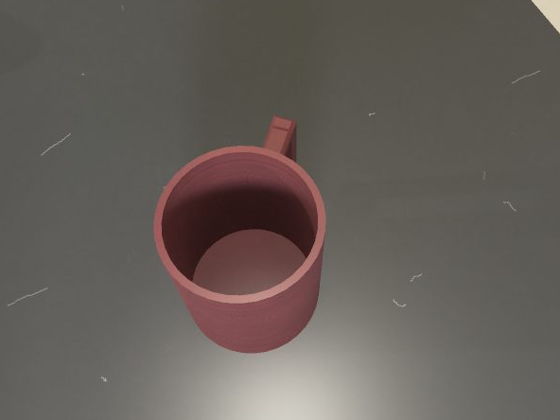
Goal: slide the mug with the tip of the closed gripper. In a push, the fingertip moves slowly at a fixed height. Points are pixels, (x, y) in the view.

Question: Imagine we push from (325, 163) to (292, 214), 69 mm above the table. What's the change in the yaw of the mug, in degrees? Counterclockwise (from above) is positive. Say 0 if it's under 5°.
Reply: -9
